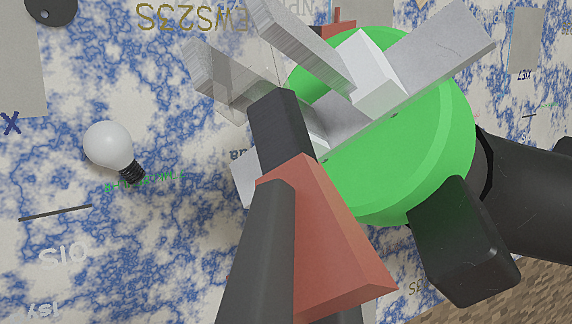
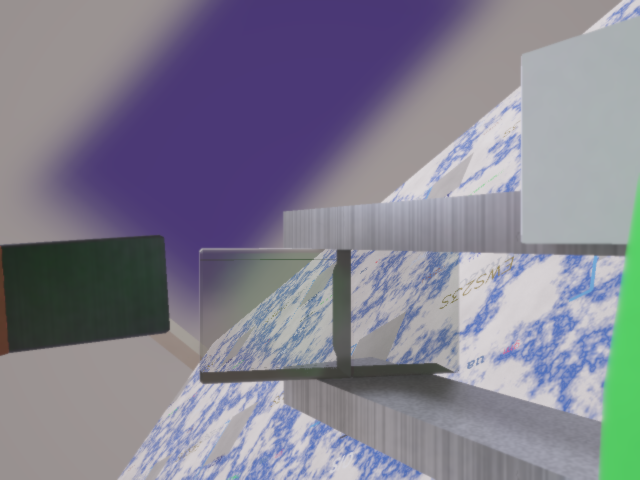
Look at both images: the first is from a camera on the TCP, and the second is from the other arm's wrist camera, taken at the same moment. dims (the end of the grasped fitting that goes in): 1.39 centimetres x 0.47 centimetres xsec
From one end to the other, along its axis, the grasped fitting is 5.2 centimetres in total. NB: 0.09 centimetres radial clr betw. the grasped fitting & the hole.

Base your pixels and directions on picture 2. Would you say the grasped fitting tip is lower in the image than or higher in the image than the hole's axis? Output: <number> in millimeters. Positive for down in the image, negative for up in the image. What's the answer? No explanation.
-4.5
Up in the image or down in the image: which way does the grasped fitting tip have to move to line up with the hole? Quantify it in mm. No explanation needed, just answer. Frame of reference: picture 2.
Down, 4.5 mm
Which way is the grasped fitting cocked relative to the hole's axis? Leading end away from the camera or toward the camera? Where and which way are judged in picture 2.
Away
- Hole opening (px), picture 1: (252, 99)
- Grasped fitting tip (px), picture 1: (267, 101)
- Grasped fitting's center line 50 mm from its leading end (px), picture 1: (324, 300)
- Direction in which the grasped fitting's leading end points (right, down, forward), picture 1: [-0.24, -0.84, 0.49]
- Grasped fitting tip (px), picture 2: (164, 282)
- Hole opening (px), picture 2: (199, 313)
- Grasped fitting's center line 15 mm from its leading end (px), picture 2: (50, 293)
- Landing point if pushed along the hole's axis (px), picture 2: (199, 282)
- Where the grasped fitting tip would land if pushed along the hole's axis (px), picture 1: (264, 88)
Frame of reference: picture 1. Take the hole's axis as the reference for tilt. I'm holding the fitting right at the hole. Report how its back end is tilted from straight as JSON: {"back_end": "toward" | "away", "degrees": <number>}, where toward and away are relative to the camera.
{"back_end": "away", "degrees": 13}
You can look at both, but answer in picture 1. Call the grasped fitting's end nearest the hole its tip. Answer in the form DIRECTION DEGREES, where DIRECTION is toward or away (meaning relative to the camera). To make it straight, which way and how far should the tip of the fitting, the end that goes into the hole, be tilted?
away 13
